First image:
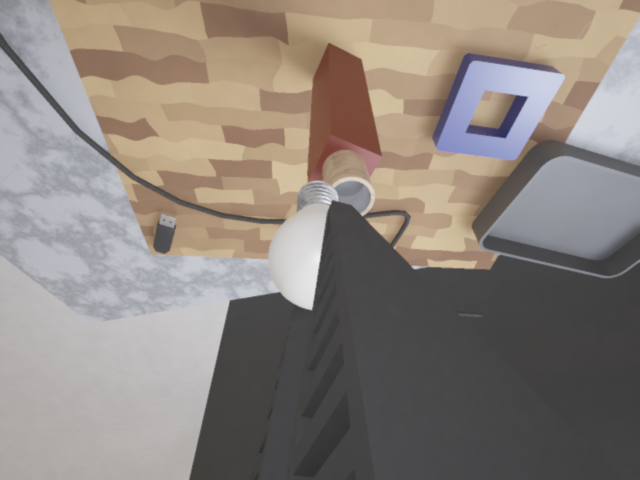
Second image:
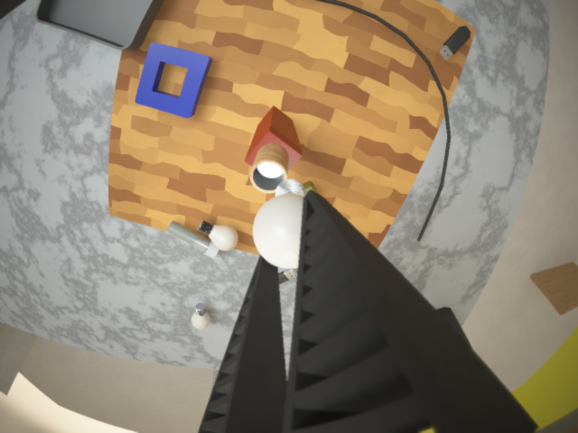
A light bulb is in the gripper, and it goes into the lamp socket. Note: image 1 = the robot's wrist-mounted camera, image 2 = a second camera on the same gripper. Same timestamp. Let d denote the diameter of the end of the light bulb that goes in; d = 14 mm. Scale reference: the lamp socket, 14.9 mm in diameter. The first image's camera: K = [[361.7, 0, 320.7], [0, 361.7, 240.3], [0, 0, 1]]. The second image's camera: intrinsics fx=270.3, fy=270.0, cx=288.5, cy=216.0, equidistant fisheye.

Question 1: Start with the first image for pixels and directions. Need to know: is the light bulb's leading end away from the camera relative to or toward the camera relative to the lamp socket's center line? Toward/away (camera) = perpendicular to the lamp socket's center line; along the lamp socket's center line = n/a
toward
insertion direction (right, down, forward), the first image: [-0.05, -0.62, 0.79]
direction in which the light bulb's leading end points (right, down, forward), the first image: [-0.02, -0.65, 0.76]
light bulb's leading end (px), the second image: (290, 191)
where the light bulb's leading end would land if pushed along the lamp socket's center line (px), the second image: (290, 188)
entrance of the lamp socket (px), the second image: (268, 177)
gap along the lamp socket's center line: 3.0 mm
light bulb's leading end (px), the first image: (317, 196)
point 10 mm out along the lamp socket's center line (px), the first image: (353, 214)
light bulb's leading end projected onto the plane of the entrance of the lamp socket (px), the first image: (317, 192)
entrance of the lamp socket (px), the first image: (350, 199)

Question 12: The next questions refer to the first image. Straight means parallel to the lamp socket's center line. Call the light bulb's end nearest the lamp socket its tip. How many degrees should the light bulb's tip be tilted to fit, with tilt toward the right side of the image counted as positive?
-2°

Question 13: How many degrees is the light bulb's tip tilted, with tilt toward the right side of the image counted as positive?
2°
